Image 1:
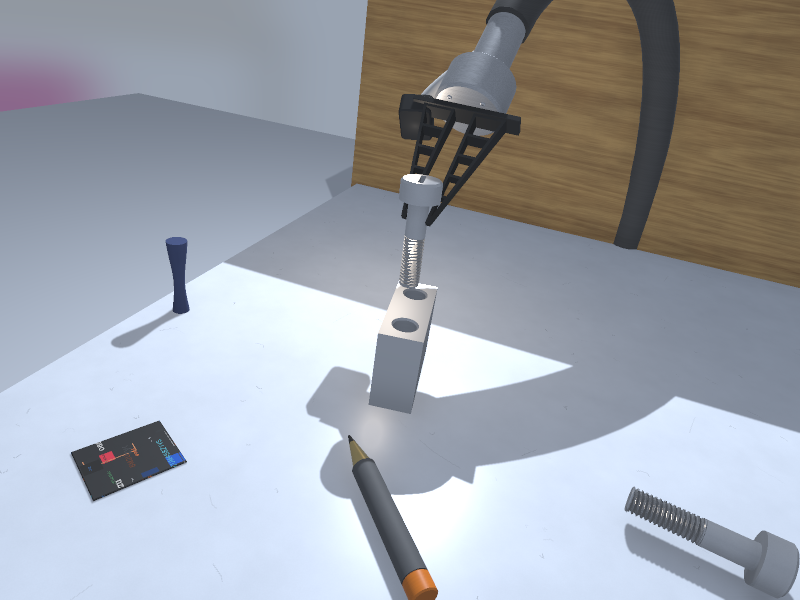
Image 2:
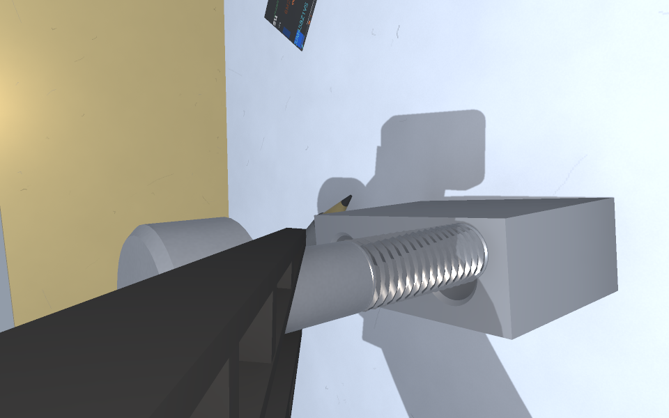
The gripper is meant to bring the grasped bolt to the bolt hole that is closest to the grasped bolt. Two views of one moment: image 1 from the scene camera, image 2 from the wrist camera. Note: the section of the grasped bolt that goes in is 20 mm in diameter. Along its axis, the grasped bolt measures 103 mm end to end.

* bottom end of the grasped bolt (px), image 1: (408, 284)
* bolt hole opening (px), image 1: (415, 293)
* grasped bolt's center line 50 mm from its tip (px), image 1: (414, 235)
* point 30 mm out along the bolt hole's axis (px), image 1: (419, 265)
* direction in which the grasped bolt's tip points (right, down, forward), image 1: [-0.10, 0.89, 0.45]
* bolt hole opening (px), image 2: (449, 272)
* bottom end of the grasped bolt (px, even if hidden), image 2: (464, 252)
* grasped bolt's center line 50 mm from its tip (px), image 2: (349, 276)
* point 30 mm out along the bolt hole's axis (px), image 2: (387, 289)
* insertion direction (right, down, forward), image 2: [0.79, -0.10, 0.60]
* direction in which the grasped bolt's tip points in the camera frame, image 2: [0.78, -0.08, 0.62]
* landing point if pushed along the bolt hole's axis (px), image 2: (471, 250)
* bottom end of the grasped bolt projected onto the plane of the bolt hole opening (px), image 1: (408, 287)

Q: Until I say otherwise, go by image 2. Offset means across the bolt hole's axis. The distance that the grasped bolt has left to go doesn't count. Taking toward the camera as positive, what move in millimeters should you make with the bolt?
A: -12.3 mm

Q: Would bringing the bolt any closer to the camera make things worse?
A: Yes

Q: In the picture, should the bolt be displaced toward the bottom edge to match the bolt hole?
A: Yes

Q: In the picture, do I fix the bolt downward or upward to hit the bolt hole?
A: Fix it downward in the picture.

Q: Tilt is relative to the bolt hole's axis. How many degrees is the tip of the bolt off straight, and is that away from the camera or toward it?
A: 2°, away from the camera

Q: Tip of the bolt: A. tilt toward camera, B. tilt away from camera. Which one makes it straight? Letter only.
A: A

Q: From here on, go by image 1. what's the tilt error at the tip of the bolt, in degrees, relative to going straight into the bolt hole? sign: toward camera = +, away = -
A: +2°

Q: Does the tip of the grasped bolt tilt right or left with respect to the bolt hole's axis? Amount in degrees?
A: right, 1 deg

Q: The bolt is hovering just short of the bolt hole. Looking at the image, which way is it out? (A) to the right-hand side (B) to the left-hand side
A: B
